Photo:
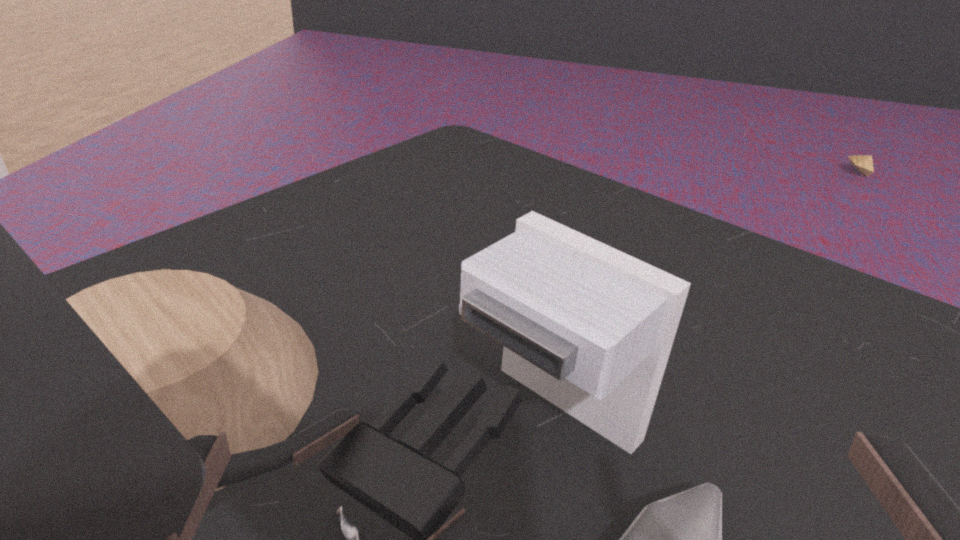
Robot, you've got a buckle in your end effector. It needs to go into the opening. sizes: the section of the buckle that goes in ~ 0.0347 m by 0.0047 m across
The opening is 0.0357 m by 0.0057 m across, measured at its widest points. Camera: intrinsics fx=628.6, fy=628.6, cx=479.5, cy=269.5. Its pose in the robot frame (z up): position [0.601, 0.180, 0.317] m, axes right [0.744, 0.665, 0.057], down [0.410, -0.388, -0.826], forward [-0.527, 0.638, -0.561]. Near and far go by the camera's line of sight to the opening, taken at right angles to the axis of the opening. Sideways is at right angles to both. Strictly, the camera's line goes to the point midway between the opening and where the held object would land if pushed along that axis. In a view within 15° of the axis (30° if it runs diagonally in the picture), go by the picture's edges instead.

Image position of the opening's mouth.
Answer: [508, 338]
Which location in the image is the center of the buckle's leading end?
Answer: [476, 377]
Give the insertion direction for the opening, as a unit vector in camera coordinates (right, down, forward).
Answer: [0.67, -0.39, 0.64]
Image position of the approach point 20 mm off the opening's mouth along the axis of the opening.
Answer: [462, 371]
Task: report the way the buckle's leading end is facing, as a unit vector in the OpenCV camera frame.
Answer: [0.61, -0.61, 0.51]
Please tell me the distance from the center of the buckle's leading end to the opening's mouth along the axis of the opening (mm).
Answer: 18.2 mm
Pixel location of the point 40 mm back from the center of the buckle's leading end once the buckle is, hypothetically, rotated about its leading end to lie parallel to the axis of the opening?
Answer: [362, 462]
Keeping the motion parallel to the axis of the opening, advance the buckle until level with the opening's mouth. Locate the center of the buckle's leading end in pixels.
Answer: [518, 346]
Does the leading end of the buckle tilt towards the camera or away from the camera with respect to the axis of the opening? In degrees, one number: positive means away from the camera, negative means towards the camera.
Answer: -10
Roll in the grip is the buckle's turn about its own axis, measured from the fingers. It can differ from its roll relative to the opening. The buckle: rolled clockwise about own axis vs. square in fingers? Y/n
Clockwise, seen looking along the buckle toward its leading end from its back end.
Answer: No
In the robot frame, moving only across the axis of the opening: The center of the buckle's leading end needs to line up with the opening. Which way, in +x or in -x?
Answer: -x
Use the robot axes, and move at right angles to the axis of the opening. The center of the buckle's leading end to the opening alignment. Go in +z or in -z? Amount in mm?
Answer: +z, 1.0 mm
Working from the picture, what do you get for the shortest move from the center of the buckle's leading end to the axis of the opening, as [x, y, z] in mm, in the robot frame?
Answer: [-3.7, 0.0, 1.0]
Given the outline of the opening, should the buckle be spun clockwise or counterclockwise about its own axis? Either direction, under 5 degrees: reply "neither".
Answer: Clockwise
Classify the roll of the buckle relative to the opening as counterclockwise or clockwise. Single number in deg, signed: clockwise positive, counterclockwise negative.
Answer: -15
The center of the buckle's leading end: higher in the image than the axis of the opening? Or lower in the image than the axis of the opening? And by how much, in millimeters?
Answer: Lower, 3.7 mm
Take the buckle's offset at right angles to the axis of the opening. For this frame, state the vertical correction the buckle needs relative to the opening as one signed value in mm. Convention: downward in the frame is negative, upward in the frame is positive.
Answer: +3.7 mm
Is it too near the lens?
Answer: Yes
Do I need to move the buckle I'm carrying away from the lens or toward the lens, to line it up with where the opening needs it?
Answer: I need to move it away from the lens.
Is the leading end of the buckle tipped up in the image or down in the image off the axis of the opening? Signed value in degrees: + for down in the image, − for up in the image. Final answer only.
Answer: -11
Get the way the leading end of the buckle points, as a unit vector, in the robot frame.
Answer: [-0.07, 0.97, 0.25]
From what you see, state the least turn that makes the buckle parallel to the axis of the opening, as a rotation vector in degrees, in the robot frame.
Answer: [-14, 0, -4]
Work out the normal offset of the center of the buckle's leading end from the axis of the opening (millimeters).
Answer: 3.9 mm
